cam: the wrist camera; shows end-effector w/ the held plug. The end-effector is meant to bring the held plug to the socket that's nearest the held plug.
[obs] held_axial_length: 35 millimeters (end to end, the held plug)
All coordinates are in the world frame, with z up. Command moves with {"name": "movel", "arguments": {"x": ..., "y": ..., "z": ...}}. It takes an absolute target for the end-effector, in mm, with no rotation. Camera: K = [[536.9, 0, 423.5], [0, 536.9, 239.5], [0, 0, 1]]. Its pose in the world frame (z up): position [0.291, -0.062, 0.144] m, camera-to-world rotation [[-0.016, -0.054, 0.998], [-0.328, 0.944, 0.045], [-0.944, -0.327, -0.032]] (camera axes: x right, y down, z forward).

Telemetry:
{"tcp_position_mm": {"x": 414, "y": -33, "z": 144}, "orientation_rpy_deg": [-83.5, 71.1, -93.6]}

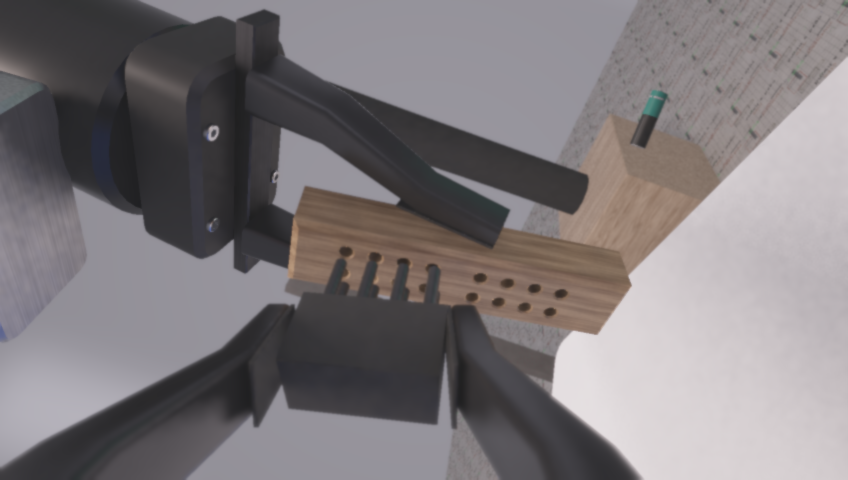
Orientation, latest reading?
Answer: [-83.5, 71.1, -93.6]
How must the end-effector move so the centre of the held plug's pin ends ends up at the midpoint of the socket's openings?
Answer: {"name": "movel", "arguments": {"x": 425, "y": -33, "z": 145}}
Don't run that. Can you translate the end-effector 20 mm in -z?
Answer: {"name": "movel", "arguments": {"x": 414, "y": -33, "z": 124}}
